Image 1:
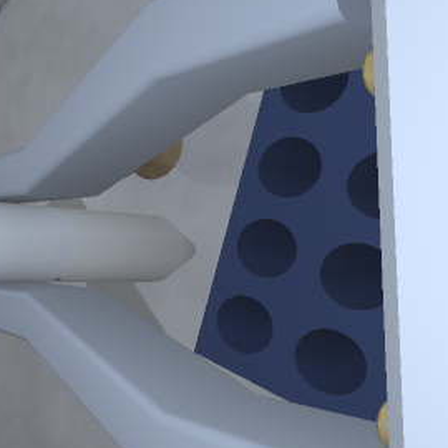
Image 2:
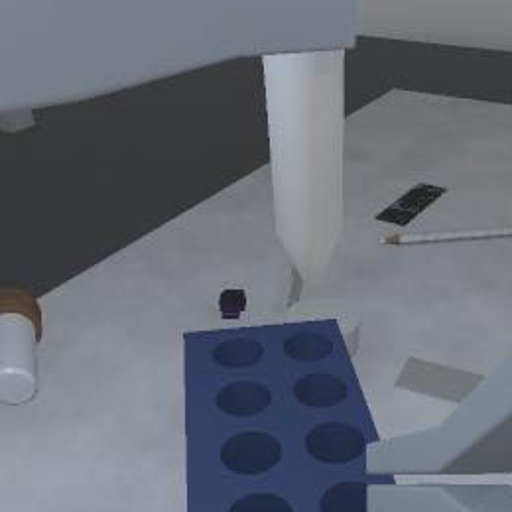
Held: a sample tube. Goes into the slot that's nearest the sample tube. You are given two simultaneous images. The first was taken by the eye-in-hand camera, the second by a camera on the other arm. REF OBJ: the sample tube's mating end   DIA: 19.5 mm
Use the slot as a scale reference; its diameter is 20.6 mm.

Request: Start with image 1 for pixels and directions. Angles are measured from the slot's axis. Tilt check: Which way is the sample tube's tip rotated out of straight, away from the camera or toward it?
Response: The tip is rotated 3° away from the camera.
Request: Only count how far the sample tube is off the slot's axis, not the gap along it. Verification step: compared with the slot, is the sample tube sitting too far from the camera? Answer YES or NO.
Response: NO
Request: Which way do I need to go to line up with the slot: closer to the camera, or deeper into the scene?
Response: Deeper into the scene.
